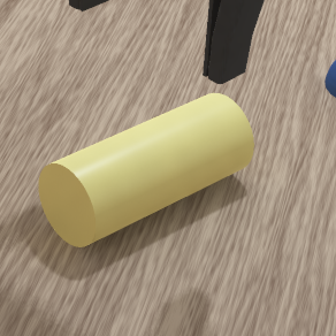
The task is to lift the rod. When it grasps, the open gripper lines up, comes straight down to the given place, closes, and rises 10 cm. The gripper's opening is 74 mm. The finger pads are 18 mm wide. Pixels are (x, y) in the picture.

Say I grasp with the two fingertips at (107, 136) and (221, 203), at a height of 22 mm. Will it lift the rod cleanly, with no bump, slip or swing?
Yes.
